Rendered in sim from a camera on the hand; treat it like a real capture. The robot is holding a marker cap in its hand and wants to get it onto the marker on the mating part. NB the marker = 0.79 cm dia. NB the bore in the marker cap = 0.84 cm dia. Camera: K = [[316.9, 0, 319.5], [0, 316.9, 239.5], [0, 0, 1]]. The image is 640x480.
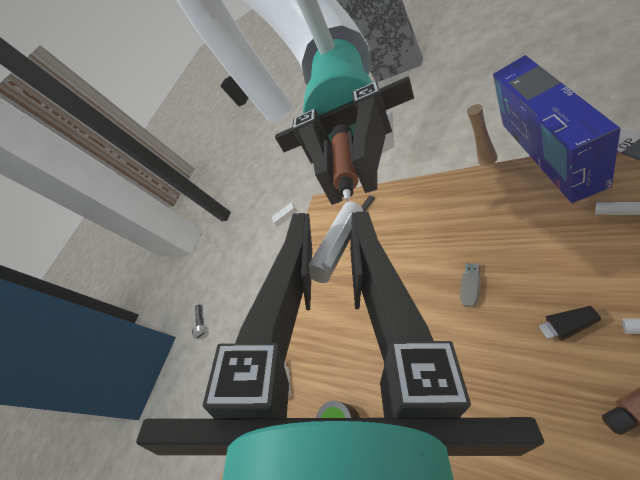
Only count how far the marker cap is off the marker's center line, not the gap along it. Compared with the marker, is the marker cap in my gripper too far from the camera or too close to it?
It's too close to the camera.

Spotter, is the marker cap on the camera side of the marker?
Yes

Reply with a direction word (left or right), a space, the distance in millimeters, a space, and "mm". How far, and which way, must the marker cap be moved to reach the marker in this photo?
left 2.4 mm

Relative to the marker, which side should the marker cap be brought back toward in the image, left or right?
Left

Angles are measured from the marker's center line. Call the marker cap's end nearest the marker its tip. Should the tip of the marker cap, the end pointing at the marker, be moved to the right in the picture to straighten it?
No

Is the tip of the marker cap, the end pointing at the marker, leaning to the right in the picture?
Yes
